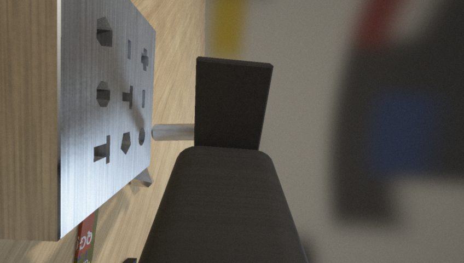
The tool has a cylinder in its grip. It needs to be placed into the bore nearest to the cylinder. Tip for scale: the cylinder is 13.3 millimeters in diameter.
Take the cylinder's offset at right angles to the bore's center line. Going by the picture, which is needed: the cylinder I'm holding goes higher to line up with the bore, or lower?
lower

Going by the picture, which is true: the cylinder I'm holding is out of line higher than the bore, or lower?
higher

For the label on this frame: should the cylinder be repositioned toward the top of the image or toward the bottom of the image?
Bottom

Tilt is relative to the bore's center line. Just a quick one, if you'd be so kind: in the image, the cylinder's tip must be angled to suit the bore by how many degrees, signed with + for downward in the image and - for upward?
-5°

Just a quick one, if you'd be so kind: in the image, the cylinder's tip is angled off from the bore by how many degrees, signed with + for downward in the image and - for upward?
+5°

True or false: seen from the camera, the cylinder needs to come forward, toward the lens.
True

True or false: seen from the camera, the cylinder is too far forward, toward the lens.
False
